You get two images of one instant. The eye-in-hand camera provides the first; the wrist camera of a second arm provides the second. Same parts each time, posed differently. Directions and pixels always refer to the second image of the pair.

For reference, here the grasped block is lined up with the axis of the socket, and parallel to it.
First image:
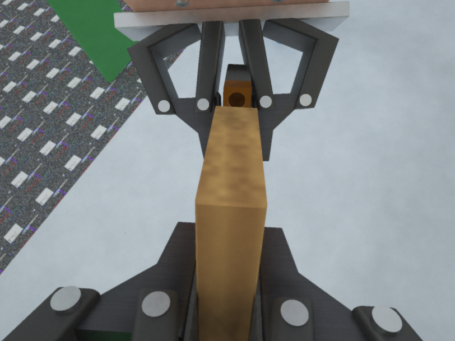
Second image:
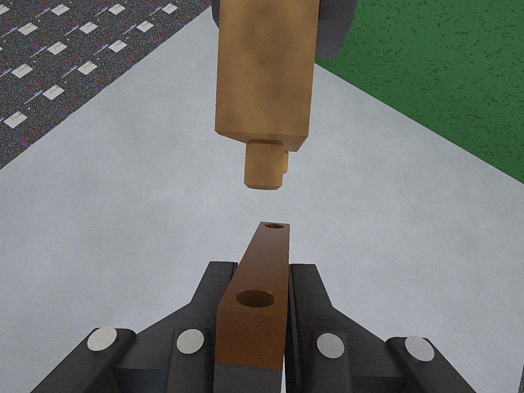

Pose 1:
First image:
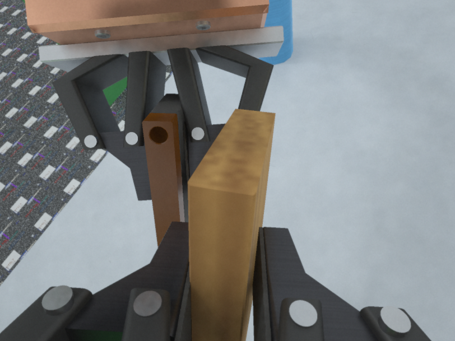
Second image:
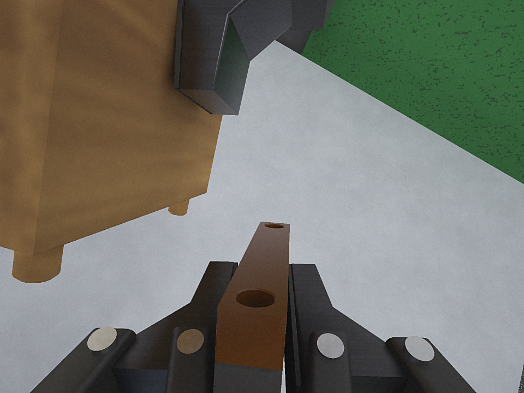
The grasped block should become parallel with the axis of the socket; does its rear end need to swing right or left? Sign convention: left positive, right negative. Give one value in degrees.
+9

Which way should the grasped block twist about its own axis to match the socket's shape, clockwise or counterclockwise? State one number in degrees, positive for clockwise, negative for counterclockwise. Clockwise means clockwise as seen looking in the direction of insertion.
-2

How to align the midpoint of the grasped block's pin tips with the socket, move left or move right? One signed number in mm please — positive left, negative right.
-30

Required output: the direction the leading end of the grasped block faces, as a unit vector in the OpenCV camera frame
[-0.23, 0.96, 0.16]
